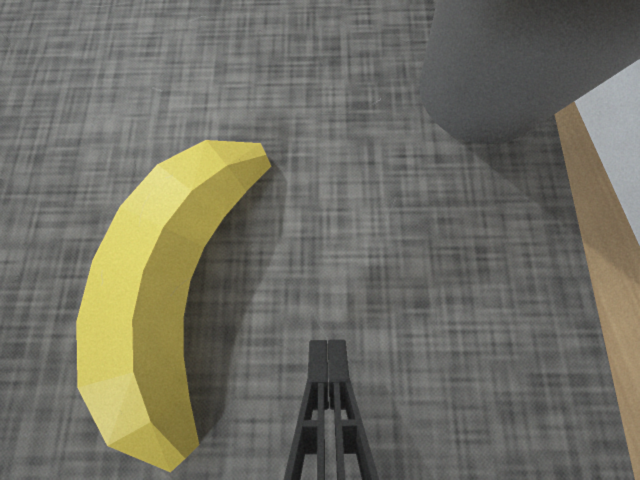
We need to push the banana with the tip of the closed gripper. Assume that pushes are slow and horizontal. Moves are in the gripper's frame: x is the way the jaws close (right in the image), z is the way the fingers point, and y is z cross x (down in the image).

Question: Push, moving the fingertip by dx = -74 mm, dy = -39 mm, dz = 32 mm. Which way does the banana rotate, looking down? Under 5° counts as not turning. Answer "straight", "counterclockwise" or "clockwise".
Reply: counterclockwise

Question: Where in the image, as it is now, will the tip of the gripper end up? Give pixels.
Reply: (138, 221)

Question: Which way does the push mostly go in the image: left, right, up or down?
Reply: left

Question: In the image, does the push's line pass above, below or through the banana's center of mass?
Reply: Above it

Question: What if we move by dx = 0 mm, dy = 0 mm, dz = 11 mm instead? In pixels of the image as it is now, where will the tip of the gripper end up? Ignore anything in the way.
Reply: (327, 330)

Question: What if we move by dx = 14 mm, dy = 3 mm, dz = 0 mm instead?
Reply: (366, 358)

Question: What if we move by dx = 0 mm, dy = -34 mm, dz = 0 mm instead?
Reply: (325, 269)
